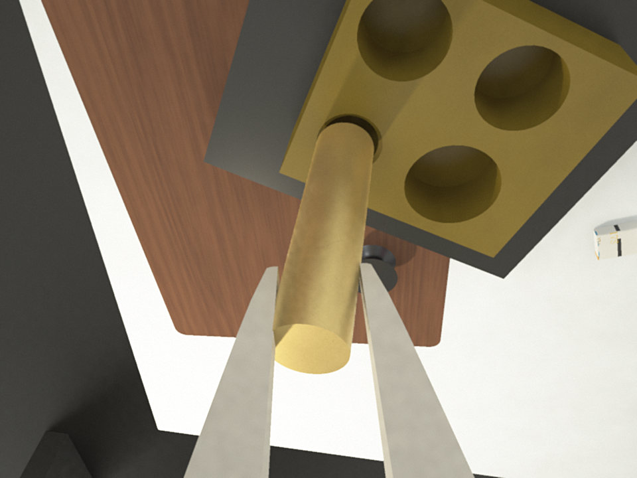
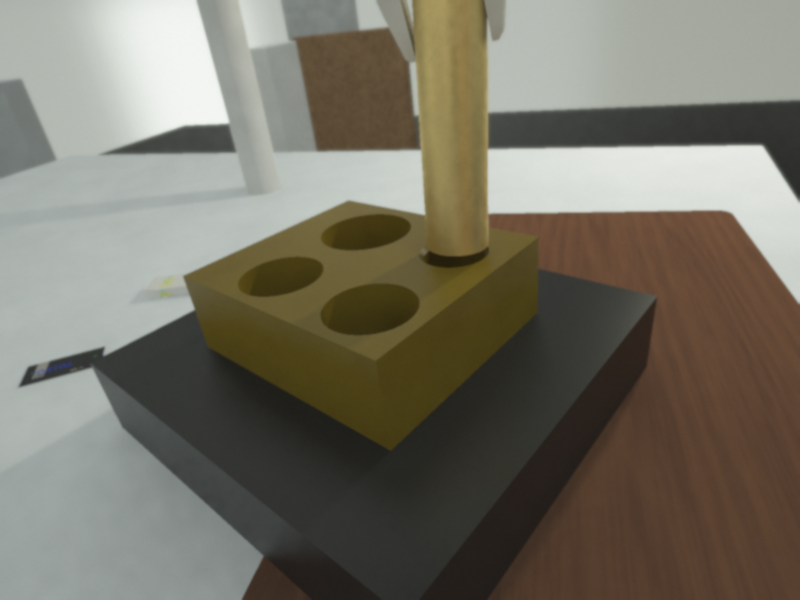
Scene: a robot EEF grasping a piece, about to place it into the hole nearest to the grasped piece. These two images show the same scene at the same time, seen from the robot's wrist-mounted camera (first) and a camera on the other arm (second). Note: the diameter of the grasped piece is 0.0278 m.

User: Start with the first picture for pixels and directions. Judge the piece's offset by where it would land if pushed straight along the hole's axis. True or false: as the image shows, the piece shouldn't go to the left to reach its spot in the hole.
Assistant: True
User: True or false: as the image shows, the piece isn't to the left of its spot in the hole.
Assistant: False
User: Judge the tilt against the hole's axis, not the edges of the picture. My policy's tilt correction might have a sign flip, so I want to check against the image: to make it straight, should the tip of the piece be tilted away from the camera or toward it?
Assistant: The tip should be tilted away from the camera.
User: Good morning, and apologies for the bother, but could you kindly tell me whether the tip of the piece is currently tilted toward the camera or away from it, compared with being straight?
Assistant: Toward
